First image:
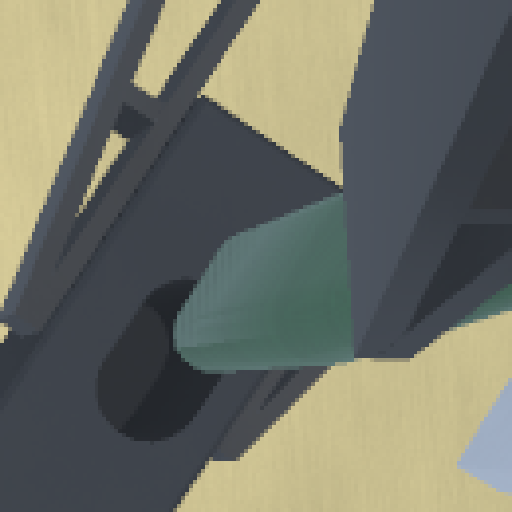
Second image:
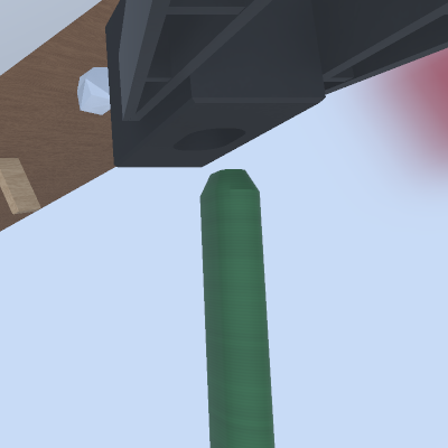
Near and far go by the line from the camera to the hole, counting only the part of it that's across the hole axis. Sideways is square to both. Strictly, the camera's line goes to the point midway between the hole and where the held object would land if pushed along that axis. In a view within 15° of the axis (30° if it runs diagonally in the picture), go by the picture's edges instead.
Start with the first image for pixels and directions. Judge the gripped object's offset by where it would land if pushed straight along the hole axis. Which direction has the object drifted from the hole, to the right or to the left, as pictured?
It has drifted to the right.
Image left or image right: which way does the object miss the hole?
Image right
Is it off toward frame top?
Yes
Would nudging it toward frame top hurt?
Yes
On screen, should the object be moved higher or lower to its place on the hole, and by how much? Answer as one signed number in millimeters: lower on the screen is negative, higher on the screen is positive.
-5.3 mm
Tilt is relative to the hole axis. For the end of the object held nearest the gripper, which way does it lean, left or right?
left
